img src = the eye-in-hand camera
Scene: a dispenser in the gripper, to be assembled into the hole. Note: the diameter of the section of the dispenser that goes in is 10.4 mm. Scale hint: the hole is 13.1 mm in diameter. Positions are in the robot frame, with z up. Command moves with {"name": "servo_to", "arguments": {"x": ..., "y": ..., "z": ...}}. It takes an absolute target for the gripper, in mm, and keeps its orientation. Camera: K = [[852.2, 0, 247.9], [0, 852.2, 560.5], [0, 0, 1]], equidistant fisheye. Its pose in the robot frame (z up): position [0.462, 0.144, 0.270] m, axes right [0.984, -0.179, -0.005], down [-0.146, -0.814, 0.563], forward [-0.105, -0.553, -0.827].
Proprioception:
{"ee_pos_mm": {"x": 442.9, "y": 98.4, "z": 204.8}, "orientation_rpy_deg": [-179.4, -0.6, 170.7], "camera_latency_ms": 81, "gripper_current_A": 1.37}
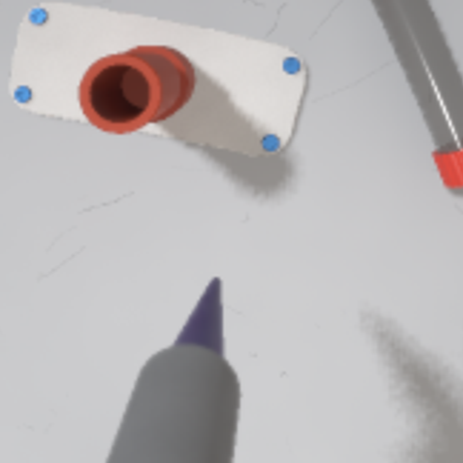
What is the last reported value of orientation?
[-179.4, -0.6, 170.7]
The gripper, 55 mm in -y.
{"name": "servo_to", "arguments": {"x": 442.9, "y": 43.4, "z": 204.8}}
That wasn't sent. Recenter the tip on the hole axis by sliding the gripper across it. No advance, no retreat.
{"name": "servo_to", "arguments": {"x": 428.6, "y": 137.0, "z": 204.8}}
